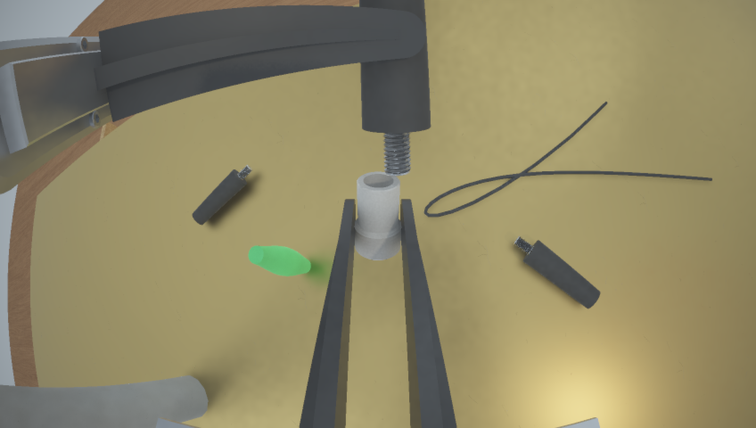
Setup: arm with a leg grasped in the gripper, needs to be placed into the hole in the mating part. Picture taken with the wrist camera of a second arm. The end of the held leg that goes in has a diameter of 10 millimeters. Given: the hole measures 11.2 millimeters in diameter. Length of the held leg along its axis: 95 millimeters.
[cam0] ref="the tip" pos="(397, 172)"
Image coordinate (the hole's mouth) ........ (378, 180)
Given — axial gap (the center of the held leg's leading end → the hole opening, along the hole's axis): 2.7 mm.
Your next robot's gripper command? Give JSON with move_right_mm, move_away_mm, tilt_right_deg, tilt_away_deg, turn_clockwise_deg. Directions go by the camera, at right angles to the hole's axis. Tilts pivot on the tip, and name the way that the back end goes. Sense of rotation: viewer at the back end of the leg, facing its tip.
{"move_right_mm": -6.9, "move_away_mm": -2.0, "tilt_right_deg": 3, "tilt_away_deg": -8, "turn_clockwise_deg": 0}
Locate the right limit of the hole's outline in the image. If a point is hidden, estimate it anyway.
(393, 181)
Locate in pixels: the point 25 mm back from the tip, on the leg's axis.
(395, 103)
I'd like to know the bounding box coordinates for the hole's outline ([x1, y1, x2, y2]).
[363, 173, 393, 187]
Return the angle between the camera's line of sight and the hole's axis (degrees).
63
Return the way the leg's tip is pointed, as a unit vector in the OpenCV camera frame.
[0.04, 0.91, 0.42]
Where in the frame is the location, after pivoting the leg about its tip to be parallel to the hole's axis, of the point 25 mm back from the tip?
(400, 105)
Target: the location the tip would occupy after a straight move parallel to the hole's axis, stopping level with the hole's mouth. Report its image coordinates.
(397, 178)
